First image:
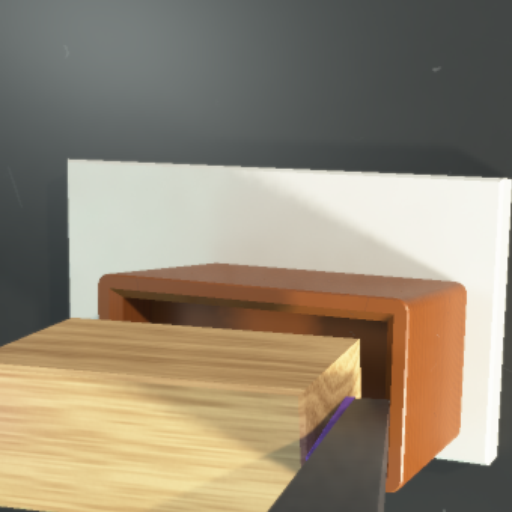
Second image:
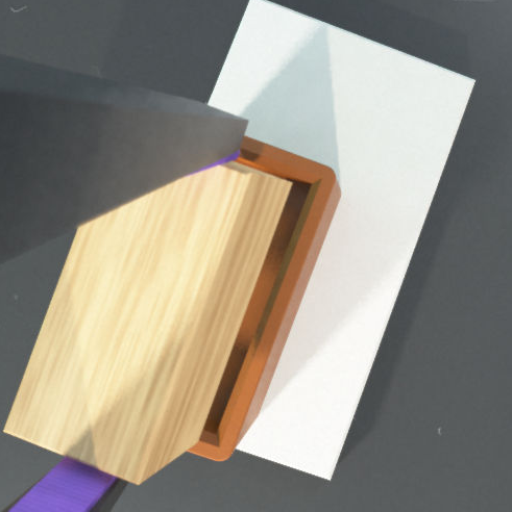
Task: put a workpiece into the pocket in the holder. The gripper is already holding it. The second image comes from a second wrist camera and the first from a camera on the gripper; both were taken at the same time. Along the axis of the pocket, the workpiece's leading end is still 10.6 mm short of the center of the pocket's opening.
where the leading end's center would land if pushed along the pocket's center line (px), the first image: (247, 381)
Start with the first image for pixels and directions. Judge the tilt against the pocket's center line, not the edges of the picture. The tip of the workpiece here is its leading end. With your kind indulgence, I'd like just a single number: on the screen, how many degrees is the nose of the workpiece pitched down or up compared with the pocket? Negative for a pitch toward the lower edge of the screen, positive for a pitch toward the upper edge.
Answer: +9.6°
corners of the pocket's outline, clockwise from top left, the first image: (116, 297), (384, 322), (378, 467), (118, 430)
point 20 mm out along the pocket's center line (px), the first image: (185, 400)
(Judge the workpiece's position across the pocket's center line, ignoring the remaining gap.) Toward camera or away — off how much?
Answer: 0.8 mm toward the camera.
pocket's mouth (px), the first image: (243, 379)
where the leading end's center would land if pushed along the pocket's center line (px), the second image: (200, 288)
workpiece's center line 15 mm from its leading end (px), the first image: (178, 420)
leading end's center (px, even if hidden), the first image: (218, 391)
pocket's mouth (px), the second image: (202, 285)
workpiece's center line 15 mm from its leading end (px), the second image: (159, 296)
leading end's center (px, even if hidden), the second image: (189, 290)
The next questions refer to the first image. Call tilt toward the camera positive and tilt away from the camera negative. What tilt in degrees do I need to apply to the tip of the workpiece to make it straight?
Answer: +1.7°
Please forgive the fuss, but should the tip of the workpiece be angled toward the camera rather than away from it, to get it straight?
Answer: Yes
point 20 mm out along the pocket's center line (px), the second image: (181, 288)
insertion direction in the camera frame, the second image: [-0.11, 0.08, 0.99]
